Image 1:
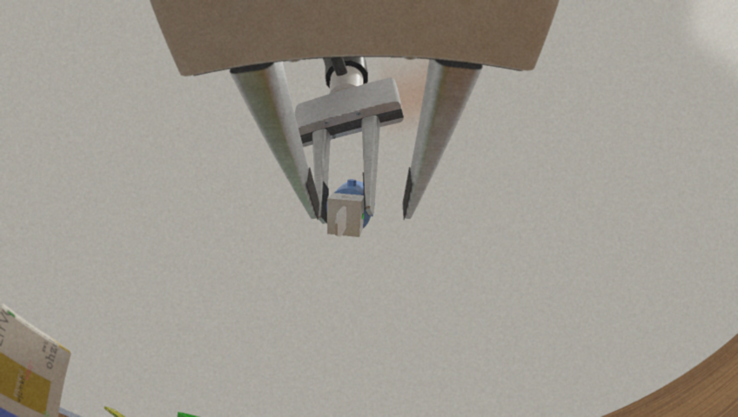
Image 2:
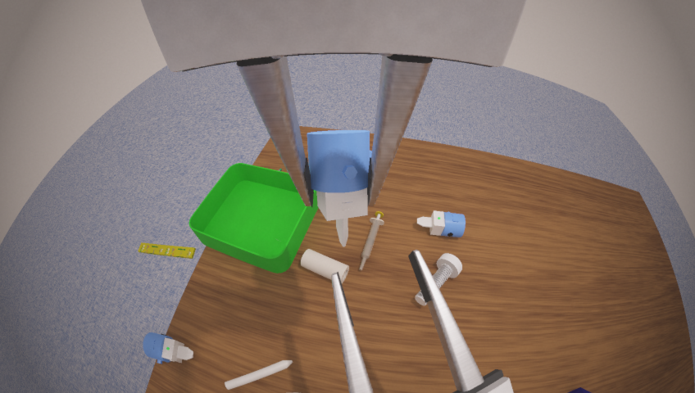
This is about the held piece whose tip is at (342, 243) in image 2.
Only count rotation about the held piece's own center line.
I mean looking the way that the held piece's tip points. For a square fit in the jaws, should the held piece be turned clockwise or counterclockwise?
Clockwise

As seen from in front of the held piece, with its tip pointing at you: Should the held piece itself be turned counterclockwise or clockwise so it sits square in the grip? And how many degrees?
Counterclockwise, 17°

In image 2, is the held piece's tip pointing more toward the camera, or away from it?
Away

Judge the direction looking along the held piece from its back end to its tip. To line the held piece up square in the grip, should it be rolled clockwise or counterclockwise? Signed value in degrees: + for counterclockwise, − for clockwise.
-17

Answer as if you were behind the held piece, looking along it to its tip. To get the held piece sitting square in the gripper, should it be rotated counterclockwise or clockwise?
Clockwise
